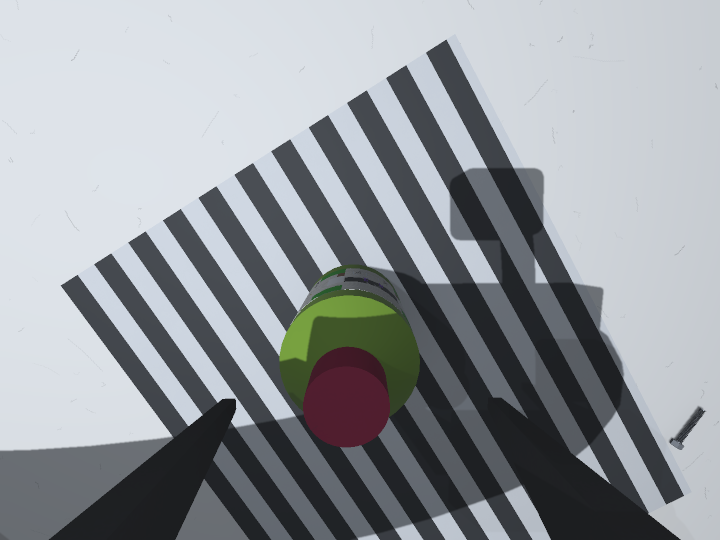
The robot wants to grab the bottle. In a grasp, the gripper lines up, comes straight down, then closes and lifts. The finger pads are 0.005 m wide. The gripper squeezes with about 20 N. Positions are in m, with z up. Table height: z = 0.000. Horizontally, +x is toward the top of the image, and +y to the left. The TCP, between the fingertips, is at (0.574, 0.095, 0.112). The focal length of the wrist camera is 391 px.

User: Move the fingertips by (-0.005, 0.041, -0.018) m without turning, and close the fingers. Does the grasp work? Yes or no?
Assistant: No

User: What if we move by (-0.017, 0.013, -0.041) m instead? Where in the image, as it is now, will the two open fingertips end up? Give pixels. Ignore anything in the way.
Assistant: (237, 392) and (425, 391)

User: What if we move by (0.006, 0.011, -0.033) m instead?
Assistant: (233, 349) and (435, 348)

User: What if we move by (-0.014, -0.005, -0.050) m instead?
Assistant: (283, 377) and (462, 377)

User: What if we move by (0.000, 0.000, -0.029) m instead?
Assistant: (258, 367) and (464, 366)

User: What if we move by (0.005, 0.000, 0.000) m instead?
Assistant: (235, 389) and (488, 388)

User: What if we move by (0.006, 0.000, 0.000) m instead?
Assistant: (235, 387) and (488, 386)
